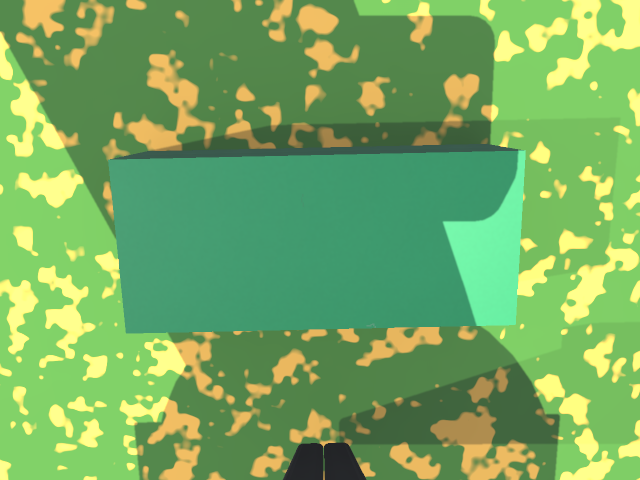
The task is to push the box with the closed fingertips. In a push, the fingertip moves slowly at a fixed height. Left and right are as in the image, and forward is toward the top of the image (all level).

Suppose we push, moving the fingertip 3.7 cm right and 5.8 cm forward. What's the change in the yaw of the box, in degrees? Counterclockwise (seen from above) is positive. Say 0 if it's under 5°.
33
